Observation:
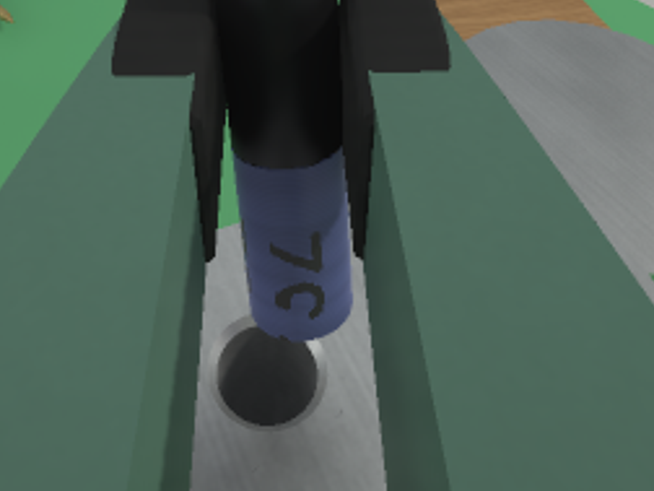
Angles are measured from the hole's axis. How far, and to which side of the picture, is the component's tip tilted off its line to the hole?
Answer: 10° to the right
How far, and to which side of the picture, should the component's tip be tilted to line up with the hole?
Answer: 10° to the left
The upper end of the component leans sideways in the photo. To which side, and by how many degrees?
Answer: Left, 10°
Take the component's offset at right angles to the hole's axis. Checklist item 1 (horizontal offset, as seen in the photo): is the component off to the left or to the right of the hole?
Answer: Right
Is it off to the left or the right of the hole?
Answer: right
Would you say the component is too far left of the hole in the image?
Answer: No
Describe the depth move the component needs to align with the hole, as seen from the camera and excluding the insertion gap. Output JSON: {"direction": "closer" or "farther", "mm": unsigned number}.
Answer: {"direction": "farther", "mm": 1.0}
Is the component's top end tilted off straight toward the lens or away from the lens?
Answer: Away from the lens, 15 degrees.
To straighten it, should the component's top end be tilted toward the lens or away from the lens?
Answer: Toward the lens, 15 degrees.
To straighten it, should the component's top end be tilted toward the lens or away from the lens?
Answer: Toward the lens, 15 degrees.
